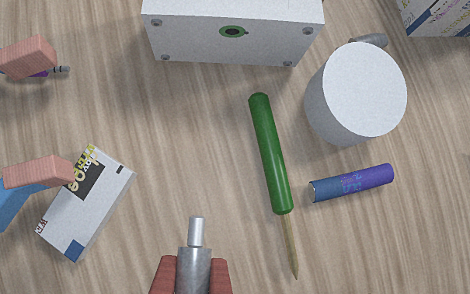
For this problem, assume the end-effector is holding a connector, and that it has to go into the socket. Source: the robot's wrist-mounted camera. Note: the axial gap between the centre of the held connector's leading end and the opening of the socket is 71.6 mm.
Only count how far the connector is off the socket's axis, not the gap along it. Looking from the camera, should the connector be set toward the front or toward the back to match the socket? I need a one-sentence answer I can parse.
It should be set toward the back.
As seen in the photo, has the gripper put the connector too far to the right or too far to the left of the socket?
It has put it too far to the left.
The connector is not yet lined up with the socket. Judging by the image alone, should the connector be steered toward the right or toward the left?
Toward the right
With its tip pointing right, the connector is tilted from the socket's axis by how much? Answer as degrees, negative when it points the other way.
0
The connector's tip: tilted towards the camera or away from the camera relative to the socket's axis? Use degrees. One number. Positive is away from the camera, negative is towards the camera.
8
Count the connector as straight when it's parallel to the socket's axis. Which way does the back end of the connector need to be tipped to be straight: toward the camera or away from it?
The back end needs to be tipped away from the camera.
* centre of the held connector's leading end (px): [197, 215]
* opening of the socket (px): [232, 31]
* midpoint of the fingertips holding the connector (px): [193, 261]
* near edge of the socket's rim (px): [232, 28]
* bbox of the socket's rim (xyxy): [225, 28, 239, 34]
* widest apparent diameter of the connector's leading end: 11 px
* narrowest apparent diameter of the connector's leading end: 1 px
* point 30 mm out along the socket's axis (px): [230, 103]
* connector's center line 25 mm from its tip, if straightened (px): [192, 285]
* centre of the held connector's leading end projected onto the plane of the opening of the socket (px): [208, 23]
